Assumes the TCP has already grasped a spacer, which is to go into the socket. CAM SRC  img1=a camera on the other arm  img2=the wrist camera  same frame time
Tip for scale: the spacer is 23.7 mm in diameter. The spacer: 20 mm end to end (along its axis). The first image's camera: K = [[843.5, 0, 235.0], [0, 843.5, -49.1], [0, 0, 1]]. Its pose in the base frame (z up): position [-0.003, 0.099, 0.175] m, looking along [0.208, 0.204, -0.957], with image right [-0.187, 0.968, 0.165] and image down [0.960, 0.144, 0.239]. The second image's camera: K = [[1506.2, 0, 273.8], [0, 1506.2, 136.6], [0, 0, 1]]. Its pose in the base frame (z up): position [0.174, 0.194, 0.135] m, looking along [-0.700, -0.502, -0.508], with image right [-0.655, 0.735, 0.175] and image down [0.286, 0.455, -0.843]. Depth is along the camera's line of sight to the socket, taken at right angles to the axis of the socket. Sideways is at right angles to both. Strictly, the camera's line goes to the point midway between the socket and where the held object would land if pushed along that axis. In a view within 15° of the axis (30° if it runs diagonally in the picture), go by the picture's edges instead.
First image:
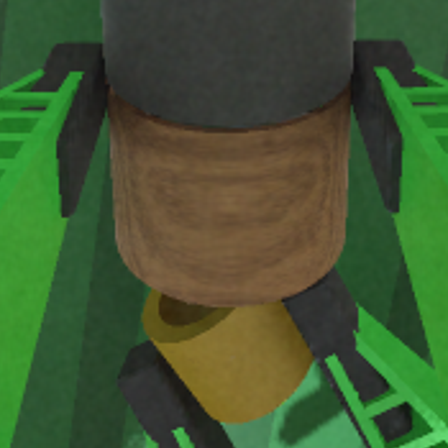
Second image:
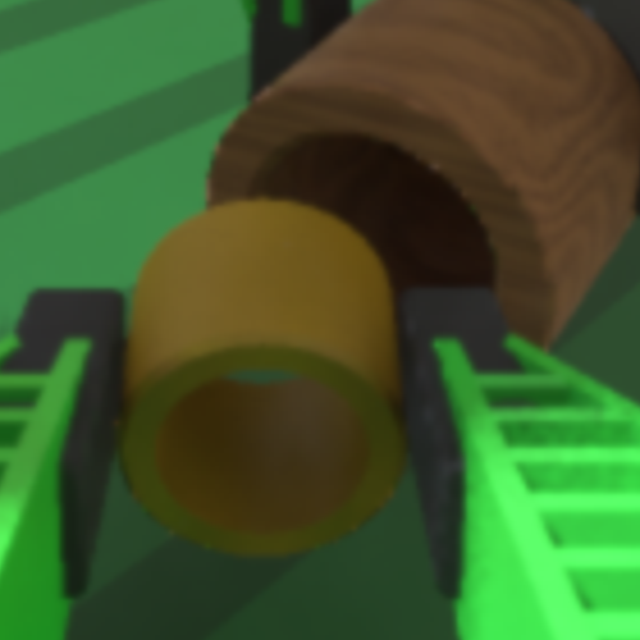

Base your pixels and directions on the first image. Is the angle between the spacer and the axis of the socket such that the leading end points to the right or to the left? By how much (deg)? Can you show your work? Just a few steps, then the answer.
Leading end at (201, 283)
10 mm back along its center line: (231, 324)
If it were straight, that would be at (202, 330)
The difference has a component of 29.1 px to the right
At about 5.78 px/mm, that's 29.1 / 5.78 = 5.0 mm
Its back end leans asin(5.0 / 10) = 30° that way, so its leading end points to the left
Final answer: 30° left

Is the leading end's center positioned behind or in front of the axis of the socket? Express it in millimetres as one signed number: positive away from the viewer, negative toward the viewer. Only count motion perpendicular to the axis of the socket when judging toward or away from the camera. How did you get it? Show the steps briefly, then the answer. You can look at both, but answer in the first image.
The first image: leading end at (201, 283), socket at (230, 226)
The second image: leading end at (262, 309), socket at (368, 258)
Let g be the gap along the axis, d the offset away from the first image's camera, and s the offset to the right in the first image
s ≈ -5.0 mm
In the first image it looks 9.1 mm out along the axis: 0.8 g - 0.6 d - 0.01 s = 9.1
In the second image it looks 10.0 mm out along the axis: 0.68 g + 0.64 d - 0.37 s = 10.0
Solving: g = 11.6 mm, d = 0.4 mm
Final answer: 0.4

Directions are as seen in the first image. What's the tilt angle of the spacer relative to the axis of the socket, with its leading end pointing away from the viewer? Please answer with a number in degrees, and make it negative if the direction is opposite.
2

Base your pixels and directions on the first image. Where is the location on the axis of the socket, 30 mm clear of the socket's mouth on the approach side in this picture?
(232, 369)

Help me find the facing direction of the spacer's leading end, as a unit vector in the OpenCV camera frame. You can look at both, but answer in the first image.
[-0.51, -0.82, -0.26]

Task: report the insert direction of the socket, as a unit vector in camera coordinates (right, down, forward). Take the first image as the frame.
[-0.01, -0.94, -0.33]

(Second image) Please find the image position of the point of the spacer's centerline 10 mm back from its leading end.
(262, 377)

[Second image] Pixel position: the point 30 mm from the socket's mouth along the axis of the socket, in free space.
(201, 445)

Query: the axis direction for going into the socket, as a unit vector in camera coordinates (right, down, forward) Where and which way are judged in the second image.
[0.50, -0.45, 0.74]

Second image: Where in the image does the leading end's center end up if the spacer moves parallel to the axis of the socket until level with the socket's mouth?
(322, 245)

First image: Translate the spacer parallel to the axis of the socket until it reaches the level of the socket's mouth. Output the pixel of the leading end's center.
(200, 226)

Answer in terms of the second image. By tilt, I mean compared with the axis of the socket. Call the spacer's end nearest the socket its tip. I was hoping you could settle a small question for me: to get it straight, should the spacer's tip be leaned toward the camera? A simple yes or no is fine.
Yes

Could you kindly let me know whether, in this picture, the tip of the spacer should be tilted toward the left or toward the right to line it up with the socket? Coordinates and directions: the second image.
The tip should be tilted toward the right.

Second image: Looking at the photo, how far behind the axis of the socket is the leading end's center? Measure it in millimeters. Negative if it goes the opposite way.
2.9

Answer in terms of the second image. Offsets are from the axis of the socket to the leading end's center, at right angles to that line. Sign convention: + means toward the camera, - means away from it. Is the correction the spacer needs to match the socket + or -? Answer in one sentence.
The correction is +.
